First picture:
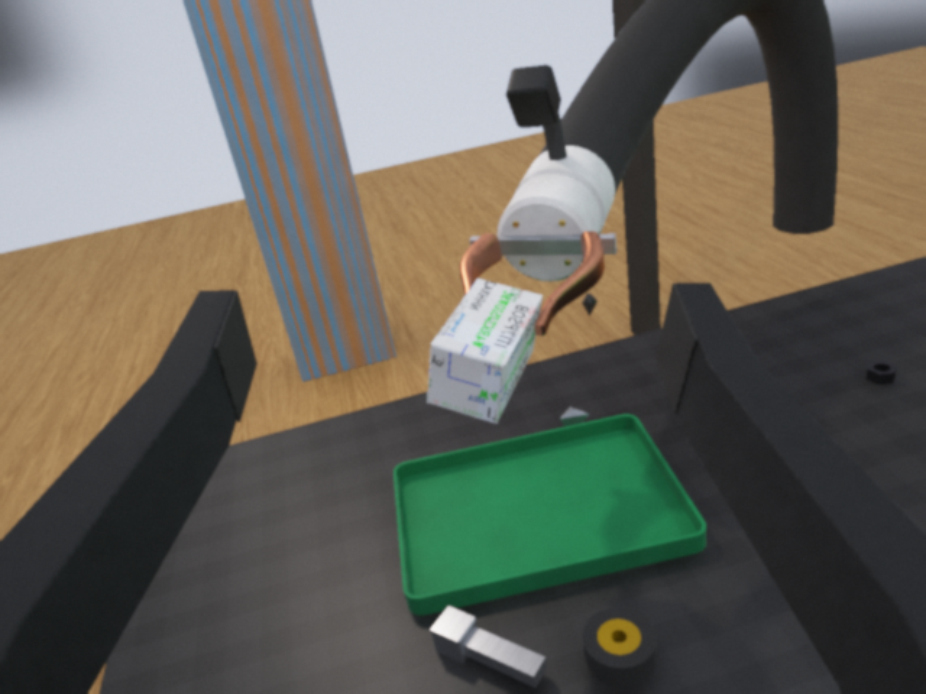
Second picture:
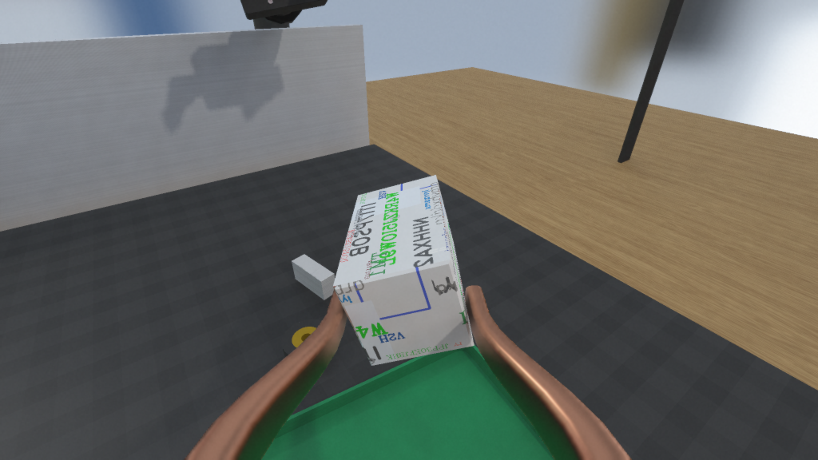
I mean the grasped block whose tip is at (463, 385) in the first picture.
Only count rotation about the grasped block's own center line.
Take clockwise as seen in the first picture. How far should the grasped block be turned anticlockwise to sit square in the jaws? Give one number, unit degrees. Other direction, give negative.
16
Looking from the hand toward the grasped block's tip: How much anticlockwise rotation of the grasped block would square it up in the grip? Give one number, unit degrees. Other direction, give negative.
-16
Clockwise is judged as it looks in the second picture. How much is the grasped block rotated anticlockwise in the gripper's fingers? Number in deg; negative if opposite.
16
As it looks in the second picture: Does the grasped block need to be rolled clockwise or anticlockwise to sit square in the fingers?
Clockwise
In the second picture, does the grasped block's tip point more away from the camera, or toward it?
Away
